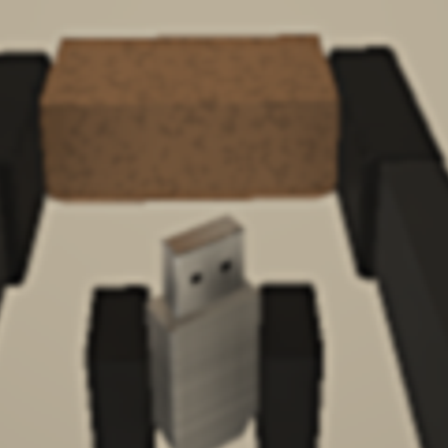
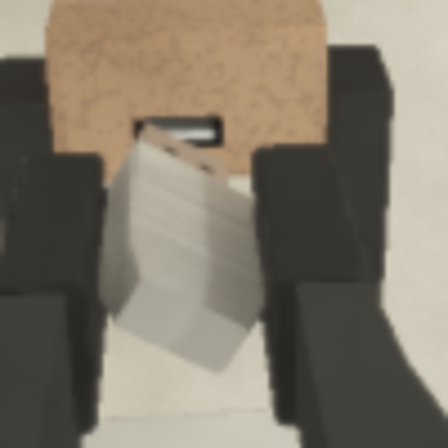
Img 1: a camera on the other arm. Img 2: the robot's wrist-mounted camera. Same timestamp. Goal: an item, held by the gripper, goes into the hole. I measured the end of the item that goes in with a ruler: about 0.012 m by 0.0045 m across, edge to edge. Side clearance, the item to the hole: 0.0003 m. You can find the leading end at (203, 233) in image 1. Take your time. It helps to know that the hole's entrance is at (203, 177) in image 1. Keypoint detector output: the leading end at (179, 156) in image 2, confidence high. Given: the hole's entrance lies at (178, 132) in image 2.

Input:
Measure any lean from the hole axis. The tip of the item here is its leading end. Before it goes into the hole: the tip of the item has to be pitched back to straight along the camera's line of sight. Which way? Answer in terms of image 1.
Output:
Away from the lens

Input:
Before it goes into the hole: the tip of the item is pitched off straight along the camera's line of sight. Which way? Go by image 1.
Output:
Toward the lens
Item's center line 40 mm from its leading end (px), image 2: (182, 309)
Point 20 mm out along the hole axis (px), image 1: (205, 293)

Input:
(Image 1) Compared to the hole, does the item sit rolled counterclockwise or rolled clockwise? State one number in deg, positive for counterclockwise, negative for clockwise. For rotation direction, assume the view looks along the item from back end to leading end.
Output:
-31
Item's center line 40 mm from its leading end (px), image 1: (205, 423)

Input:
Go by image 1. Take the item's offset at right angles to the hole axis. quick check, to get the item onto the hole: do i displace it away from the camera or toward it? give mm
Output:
toward the camera, 1.9 mm

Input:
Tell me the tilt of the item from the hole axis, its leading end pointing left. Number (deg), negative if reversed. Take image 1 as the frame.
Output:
0
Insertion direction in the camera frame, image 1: [-0.01, -0.92, -0.40]
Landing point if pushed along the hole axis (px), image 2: (178, 120)
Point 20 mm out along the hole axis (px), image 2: (179, 205)
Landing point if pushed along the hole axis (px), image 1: (202, 171)

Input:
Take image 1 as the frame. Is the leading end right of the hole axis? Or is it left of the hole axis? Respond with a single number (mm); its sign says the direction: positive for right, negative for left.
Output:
-0.2
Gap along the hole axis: 10.6 mm

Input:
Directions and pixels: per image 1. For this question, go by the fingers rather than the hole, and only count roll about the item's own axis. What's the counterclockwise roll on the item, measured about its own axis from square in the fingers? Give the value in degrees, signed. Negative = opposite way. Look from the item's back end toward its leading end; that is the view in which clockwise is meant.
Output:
-31

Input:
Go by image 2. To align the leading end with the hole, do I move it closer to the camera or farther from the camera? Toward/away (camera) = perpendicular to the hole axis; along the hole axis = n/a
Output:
Farther
